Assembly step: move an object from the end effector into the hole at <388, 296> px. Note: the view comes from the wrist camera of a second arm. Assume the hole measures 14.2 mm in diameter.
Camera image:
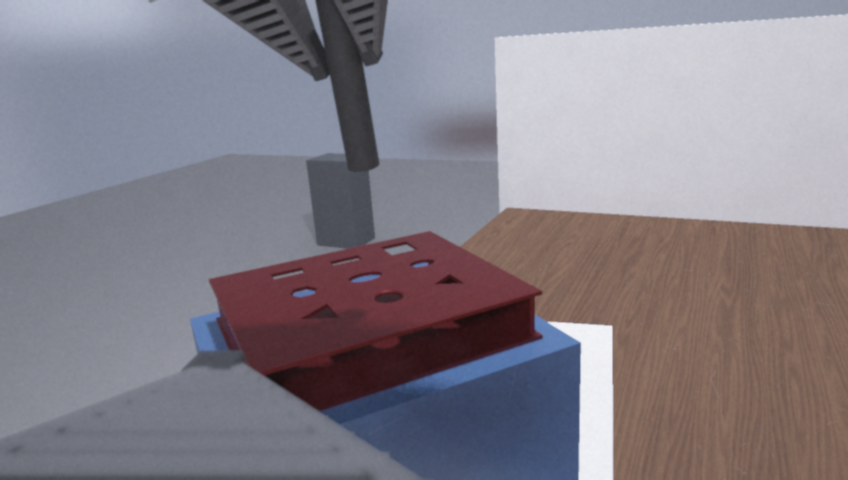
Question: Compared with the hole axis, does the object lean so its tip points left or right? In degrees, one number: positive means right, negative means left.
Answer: 4
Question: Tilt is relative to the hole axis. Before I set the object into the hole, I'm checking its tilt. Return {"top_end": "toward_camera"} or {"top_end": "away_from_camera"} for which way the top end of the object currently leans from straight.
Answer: {"top_end": "toward_camera"}
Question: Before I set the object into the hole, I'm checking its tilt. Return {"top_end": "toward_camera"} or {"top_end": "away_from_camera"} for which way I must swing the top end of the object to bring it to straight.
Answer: {"top_end": "away_from_camera"}
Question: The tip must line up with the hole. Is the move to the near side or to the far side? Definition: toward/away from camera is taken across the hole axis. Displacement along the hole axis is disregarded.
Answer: Far side
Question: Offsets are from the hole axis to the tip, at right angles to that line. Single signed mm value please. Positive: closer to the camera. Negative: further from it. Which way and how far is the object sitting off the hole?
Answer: 14.0
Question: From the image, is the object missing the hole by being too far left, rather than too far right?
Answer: Yes
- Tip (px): [363, 165]
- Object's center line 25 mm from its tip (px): [353, 109]
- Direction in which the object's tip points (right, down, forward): [0.12, 0.88, 0.47]
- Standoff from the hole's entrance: 67.8 mm
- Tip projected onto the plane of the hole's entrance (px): [378, 309]
